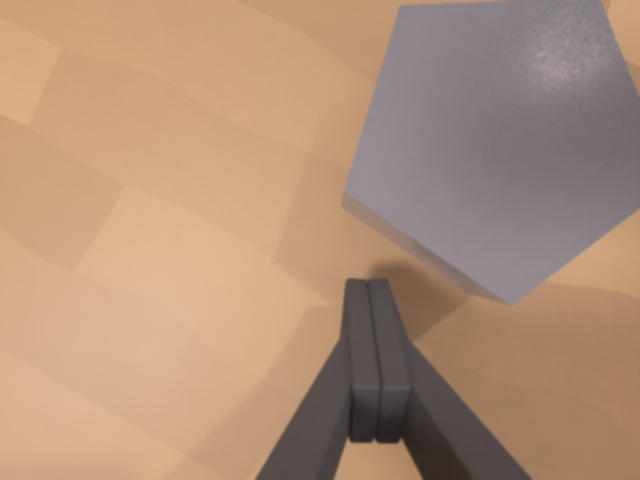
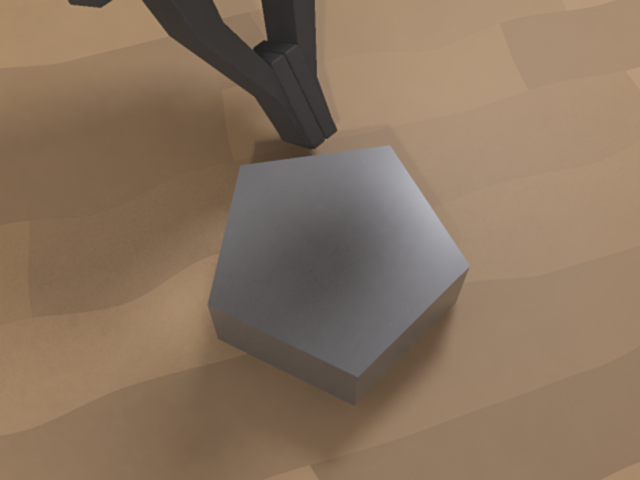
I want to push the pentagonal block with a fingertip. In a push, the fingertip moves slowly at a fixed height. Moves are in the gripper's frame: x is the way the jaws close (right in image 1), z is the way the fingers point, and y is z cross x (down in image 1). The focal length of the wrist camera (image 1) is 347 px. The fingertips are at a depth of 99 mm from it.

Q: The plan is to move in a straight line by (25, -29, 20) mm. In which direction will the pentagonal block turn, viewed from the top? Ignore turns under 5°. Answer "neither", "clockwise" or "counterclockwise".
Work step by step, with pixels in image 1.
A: The push goes from (364, 305) to (452, 182).
In image 1, it goes mostly up.
The center of mass is at (479, 151). Projected to the push's height, it's at (471, 156).
The push's line passes through the center of mass.
Pushing up, through the center of mass, slides it with almost no turn.
Answer: neither
